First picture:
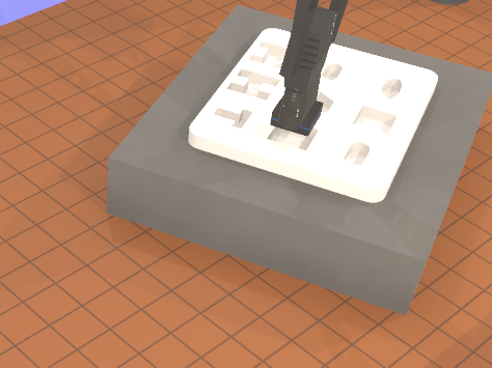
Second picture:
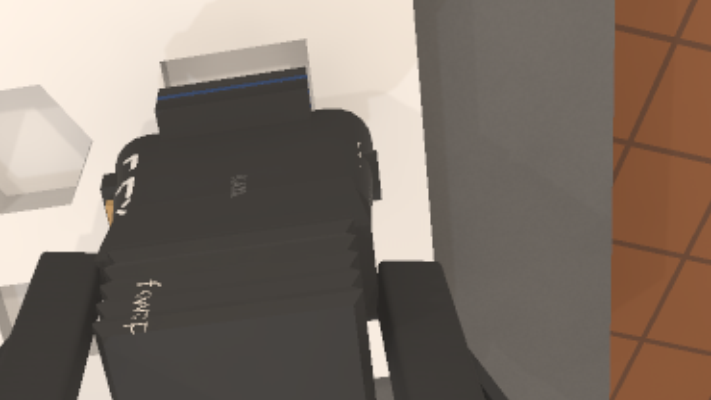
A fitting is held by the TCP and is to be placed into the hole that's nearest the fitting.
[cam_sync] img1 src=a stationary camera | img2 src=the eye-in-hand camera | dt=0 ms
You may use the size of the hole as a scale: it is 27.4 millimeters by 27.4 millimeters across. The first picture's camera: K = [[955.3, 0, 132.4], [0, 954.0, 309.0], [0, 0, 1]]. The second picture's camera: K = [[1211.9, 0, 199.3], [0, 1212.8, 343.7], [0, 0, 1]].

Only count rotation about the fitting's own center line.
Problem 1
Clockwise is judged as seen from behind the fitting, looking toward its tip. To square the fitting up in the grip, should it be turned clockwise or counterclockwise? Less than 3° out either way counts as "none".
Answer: clockwise
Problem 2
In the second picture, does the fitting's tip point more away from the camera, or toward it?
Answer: away
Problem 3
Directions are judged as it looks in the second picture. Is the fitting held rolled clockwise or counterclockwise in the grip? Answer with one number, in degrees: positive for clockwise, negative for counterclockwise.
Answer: -10
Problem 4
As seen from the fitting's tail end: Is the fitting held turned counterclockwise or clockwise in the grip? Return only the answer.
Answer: counterclockwise
